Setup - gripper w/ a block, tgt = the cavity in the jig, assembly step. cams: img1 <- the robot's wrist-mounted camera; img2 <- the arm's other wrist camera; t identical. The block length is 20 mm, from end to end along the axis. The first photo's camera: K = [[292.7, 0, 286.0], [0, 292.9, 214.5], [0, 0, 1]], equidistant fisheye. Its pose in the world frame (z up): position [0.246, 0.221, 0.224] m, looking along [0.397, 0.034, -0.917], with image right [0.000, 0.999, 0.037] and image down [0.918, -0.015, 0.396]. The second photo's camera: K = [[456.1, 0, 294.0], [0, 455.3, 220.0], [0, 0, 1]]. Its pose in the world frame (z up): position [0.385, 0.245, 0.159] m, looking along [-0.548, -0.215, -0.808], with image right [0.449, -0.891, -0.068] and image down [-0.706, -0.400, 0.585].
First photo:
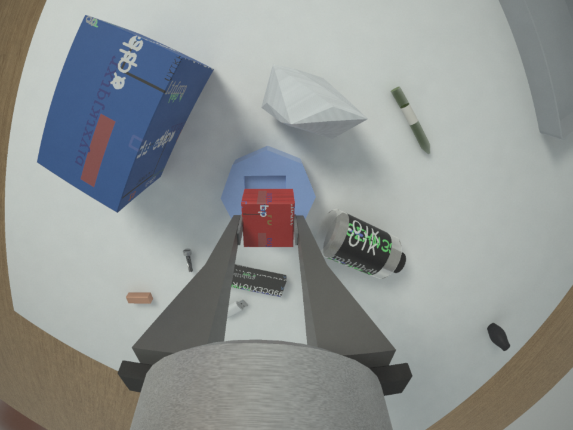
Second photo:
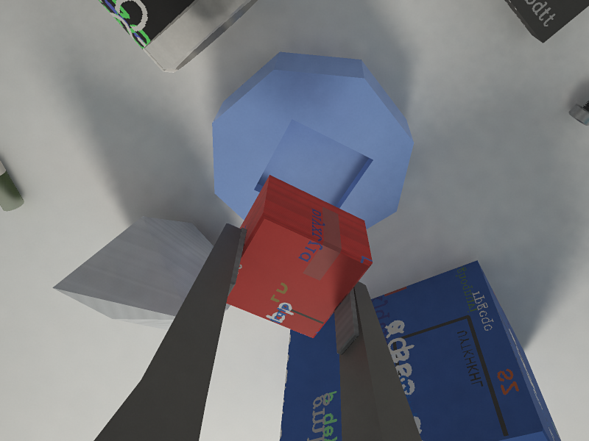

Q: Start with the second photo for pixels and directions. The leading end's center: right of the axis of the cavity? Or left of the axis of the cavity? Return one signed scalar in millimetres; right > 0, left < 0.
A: -3.9

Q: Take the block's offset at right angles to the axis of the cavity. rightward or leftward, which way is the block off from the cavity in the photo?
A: leftward

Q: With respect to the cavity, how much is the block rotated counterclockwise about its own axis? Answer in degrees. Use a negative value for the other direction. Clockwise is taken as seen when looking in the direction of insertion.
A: -1

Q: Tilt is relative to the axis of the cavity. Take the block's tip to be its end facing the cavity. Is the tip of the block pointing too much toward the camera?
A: No

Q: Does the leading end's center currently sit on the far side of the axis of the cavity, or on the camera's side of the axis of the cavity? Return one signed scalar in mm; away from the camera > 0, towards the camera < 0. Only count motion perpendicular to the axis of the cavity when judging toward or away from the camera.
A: 1.0
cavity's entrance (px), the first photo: (265, 195)
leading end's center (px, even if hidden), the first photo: (268, 209)
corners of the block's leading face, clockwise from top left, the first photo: (245, 189), (291, 189), (290, 228), (247, 228)
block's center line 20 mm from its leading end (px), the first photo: (268, 226)
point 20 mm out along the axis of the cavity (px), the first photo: (264, 206)
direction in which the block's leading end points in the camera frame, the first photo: [-0.03, -0.47, 0.88]
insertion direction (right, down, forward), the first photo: [-0.04, -0.40, 0.92]
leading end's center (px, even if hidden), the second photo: (293, 236)
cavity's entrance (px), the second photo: (311, 175)
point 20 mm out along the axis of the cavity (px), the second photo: (309, 209)
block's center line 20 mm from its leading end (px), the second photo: (290, 282)
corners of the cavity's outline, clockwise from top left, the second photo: (292, 119), (373, 159), (328, 223), (253, 189)
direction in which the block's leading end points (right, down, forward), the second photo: [0.03, -0.53, 0.85]
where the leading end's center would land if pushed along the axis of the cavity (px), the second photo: (299, 176)
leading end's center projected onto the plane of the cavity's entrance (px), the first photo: (269, 192)
